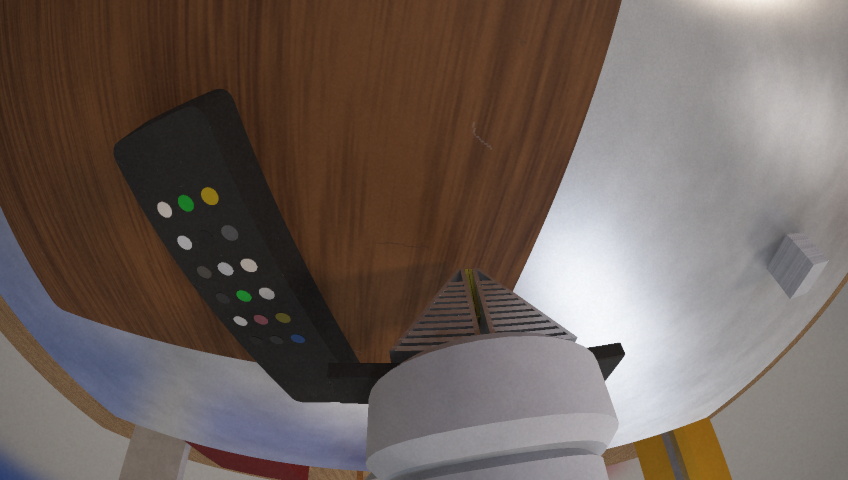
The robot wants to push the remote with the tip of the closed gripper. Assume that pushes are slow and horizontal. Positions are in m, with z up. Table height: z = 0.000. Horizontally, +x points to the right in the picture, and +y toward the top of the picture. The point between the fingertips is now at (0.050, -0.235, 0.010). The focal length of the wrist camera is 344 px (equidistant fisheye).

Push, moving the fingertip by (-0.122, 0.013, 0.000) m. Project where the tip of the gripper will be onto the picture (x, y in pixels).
(193, 262)

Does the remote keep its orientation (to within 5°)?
No

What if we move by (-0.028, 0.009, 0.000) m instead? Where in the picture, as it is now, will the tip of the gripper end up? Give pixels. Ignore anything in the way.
(397, 267)

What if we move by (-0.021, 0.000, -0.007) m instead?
(415, 271)

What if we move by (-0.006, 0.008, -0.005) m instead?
(453, 260)
